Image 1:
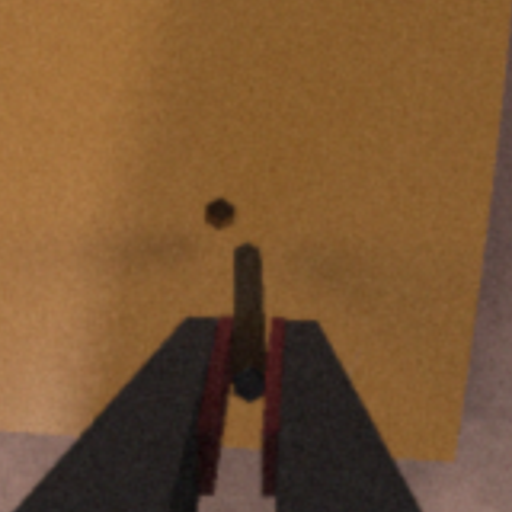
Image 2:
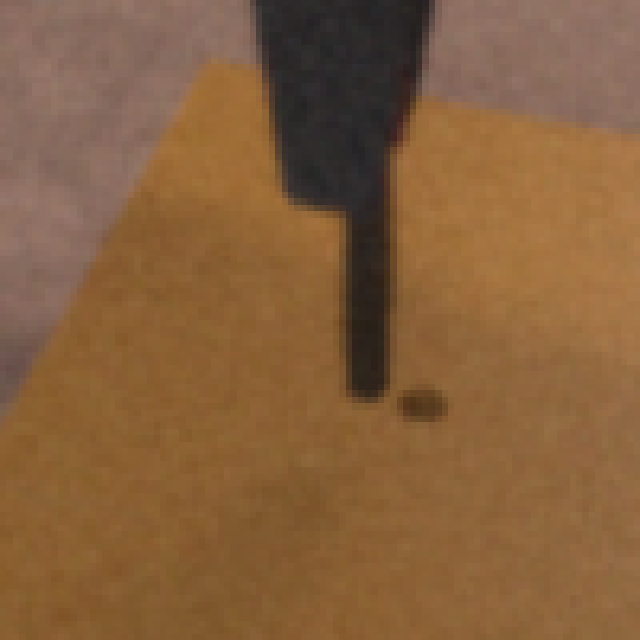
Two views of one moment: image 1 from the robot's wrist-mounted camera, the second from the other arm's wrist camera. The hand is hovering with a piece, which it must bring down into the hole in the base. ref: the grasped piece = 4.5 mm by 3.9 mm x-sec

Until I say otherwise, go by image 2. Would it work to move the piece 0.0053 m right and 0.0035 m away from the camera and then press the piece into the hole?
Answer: No. Tilt the piece's back end 3° away from the camera, pivoting on its leading end. Roll it 2° clockwise, as seen from its back end. Then make that move, and guide it straight in.

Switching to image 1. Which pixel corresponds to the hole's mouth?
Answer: x=219, y=213

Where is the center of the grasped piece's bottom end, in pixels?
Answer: x=247, y=255

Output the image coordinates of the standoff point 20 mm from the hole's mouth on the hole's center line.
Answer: x=208, y=255

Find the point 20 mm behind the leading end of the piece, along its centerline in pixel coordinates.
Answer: x=248, y=307

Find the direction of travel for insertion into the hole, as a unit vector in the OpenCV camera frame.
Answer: [0.04, -0.41, 0.91]

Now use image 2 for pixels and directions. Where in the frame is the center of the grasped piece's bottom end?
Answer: x=367, y=387

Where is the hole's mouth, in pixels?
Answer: x=422, y=405

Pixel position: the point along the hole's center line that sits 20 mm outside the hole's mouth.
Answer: x=434, y=249

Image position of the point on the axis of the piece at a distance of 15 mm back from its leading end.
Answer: x=367, y=274

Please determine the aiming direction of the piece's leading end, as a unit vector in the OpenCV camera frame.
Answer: [0.07, 0.67, 0.74]

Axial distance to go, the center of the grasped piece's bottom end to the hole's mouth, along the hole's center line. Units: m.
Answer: 0.0054 m

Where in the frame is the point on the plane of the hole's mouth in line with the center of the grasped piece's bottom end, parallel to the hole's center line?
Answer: x=365, y=427

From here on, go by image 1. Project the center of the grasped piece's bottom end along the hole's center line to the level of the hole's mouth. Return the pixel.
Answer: x=249, y=244
